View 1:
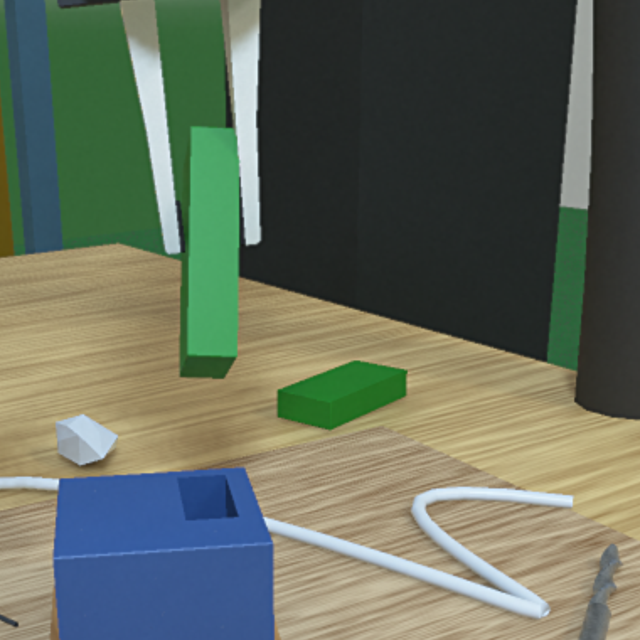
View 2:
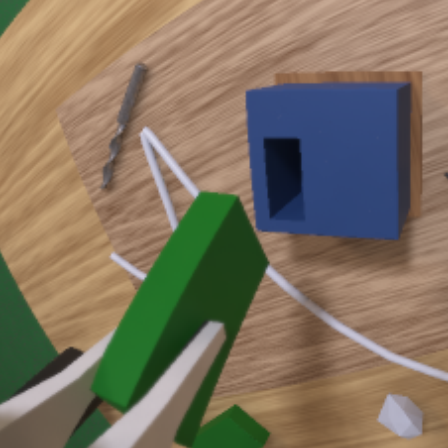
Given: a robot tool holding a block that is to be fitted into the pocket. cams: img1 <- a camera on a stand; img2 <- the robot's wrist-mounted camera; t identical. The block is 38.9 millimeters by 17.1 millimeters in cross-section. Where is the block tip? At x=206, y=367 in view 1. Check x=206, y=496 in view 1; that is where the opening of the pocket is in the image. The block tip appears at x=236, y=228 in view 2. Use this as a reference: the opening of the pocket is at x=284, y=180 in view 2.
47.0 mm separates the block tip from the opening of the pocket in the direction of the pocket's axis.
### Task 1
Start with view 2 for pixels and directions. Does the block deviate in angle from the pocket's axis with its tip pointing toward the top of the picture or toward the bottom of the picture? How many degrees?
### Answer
27 degrees up
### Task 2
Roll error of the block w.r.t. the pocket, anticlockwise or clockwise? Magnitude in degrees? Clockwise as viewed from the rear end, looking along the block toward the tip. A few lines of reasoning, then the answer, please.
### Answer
Across its tip, its midline runs from x=218, y=225 to x=255, y=231
Matched to the pocket, that would run from x=218, y=225 to x=255, y=231
So it's rolled about 0°
Answer: 0 degrees
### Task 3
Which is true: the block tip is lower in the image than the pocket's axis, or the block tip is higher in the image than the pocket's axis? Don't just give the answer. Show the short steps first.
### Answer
Tip at x=236, y=228, pocket at x=284, y=180
Gap along the axis ≈ 47.0 mm
Pushed straight in, it lands at x=281, y=193
Its miss has a component of 13.1 px toward the bottom of the picture
Scale that way ≈ 2.03 px/mm
Offset = 13.1 / 2.03 = 6.5 mm
Answer: lower
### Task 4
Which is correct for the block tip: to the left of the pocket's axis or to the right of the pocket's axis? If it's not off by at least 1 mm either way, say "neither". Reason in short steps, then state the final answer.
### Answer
Tip at x=236, y=228, pocket at x=284, y=180
Gap along the axis ≈ 47.0 mm
Pushed straight in, it lands at x=281, y=193
Its miss has a component of 4.1 px to the left
Scale that way ≈ 1.91 px/mm
Offset = 4.1 / 1.91 = 2.1 mm
Answer: left
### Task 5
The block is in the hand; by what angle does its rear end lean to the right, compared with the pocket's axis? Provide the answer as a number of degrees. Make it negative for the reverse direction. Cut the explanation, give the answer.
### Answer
-5
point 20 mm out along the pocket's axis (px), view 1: x=205, y=445
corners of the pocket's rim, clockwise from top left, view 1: x=176, y=477, x=225, y=474, x=239, y=517, x=185, y=520
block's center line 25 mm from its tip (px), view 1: x=207, y=300
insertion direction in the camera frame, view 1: [0.03, 0.94, 0.34]
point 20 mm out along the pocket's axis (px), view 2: x=267, y=192
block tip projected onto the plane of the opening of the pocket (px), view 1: x=210, y=489
